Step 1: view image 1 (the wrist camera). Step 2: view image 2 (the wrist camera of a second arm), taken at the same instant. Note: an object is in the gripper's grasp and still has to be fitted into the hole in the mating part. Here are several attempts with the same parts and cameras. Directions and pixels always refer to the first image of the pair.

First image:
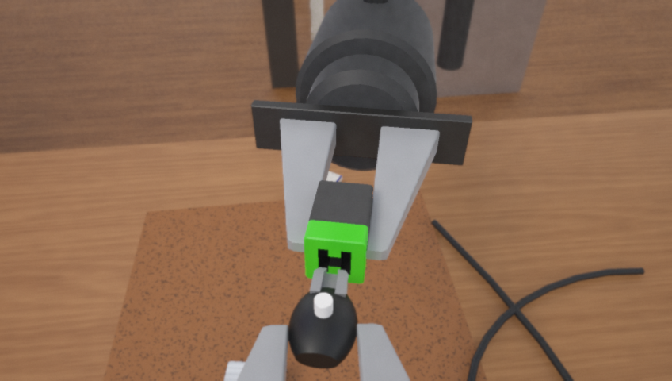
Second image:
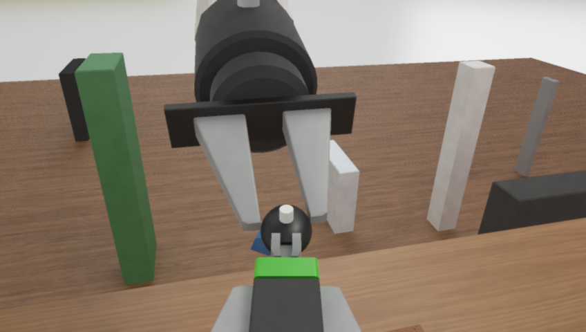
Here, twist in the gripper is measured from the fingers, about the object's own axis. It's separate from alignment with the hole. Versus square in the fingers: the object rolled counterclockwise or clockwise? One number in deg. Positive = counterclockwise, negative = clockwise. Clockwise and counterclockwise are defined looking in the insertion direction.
1

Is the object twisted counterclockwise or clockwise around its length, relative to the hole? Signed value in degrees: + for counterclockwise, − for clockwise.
0

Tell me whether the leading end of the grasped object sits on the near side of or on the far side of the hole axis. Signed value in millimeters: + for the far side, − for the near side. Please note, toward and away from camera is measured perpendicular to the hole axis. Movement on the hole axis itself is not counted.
0.0

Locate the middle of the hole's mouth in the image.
(334, 262)

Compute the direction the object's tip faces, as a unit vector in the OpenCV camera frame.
[0.14, -0.63, 0.77]

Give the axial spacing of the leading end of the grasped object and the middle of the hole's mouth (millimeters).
6.5 mm

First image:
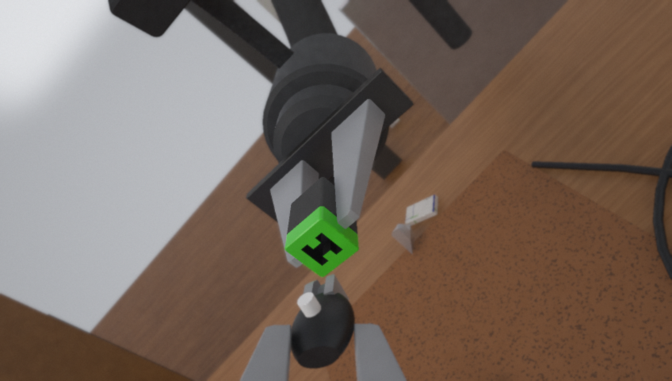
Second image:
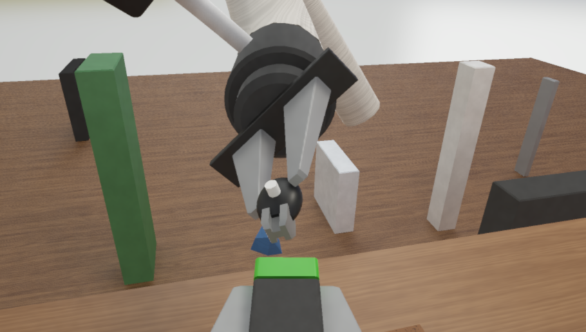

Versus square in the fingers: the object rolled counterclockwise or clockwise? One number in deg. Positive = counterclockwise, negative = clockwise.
27

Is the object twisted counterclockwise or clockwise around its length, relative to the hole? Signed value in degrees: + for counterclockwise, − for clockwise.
-19

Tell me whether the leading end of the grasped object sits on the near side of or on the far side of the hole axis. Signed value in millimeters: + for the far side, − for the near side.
-2.2

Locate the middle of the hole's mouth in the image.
(321, 249)

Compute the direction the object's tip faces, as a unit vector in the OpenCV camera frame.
[0.07, -0.46, 0.89]

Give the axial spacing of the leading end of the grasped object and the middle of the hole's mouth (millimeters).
22.1 mm

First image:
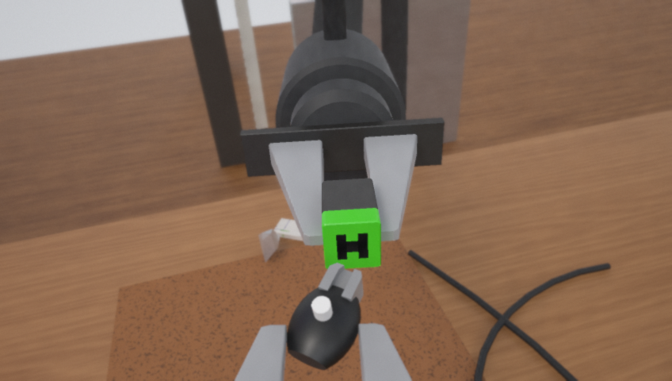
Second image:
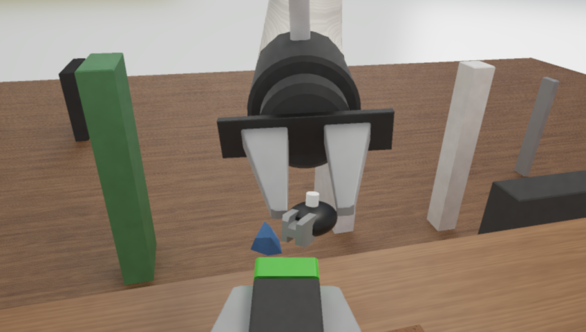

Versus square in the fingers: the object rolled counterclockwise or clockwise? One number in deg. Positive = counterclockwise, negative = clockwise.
7

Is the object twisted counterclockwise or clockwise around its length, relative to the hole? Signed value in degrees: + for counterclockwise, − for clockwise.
-2

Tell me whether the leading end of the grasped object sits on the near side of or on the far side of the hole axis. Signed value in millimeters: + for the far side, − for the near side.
-3.7

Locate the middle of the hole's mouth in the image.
(352, 246)

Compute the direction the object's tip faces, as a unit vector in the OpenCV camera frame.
[0.43, -0.70, 0.57]

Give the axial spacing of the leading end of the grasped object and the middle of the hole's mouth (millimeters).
18.4 mm
